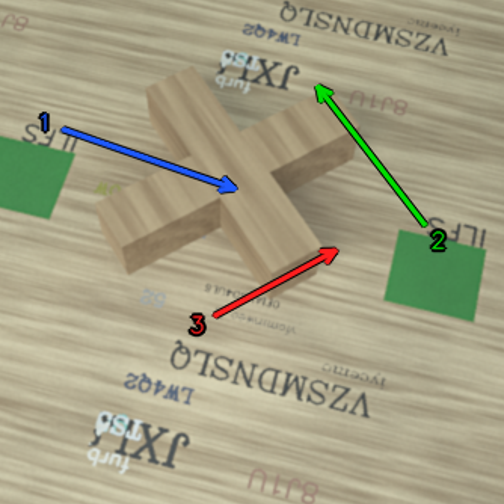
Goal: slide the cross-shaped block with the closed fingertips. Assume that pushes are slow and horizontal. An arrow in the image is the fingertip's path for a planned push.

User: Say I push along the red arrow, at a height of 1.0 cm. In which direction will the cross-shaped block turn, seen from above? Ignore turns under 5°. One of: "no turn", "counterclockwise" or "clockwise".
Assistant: counterclockwise
